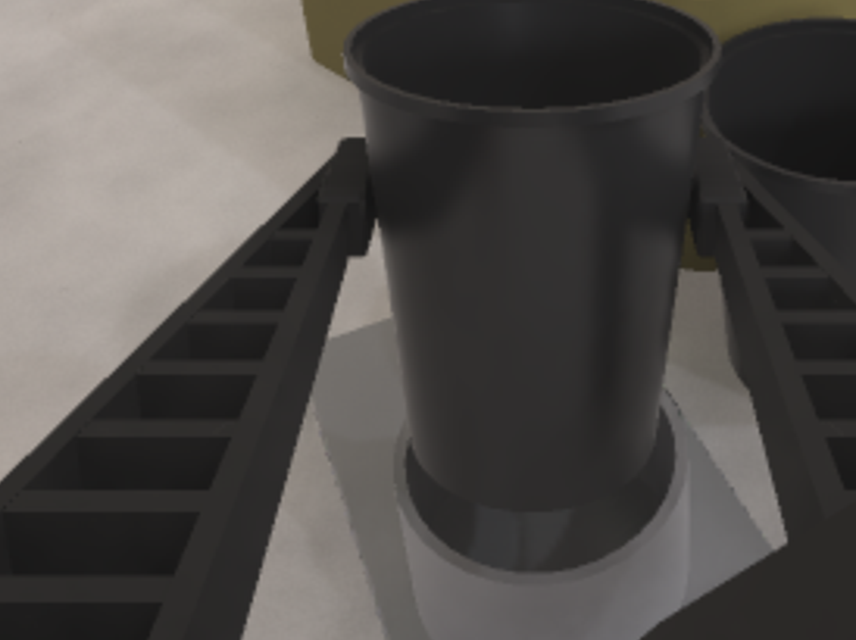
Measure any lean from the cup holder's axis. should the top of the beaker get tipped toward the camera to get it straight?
yes

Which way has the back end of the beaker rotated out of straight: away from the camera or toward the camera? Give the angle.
Away from the camera, 12°

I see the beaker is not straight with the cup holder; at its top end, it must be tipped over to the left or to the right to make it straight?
It must be tipped to the left.

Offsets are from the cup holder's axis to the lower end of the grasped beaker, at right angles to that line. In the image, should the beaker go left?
No

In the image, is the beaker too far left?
Yes
